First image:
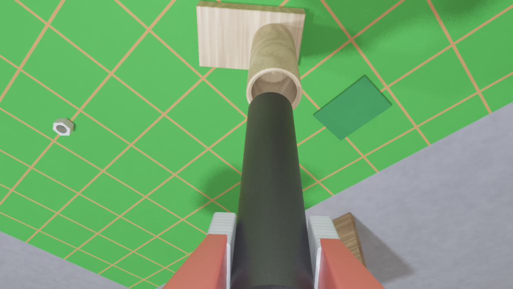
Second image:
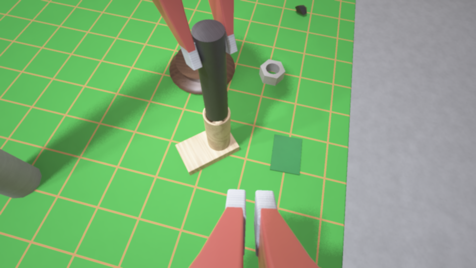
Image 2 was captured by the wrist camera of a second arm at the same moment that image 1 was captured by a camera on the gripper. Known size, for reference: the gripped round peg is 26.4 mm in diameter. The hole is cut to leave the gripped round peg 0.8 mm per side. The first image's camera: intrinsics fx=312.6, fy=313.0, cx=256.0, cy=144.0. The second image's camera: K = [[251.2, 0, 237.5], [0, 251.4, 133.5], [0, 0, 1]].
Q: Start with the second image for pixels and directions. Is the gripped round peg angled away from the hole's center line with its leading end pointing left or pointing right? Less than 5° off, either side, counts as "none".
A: none

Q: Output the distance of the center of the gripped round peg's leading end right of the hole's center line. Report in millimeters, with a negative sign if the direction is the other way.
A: 1

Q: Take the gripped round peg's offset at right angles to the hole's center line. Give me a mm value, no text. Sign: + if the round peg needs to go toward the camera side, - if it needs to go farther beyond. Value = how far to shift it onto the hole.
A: -6

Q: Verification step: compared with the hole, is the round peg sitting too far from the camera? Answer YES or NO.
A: NO

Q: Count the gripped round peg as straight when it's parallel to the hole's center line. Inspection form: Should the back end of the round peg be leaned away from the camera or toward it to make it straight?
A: The back end should be leaned 2° toward the camera.
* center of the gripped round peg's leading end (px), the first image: [270, 112]
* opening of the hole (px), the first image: [274, 94]
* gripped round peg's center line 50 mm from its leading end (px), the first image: [270, 168]
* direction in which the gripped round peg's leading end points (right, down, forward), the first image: [0.03, -0.60, 0.80]
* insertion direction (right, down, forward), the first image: [0.03, -0.63, 0.78]
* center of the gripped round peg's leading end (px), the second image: [217, 112]
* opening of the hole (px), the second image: [216, 113]
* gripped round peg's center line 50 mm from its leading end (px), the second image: [214, 84]
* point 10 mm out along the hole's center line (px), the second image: [216, 108]
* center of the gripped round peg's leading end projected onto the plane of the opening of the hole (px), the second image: [217, 117]
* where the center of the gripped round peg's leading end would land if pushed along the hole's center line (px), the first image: [270, 101]

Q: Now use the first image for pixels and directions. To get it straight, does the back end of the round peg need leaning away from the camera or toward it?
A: Away from the camera

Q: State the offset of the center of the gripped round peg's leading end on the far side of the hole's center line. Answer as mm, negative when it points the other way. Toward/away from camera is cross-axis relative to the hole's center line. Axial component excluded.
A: 5

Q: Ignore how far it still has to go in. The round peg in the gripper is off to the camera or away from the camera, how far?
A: Away from the camera, 5 mm.

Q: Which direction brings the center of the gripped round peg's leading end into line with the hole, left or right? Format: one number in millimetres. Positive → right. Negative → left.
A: 2
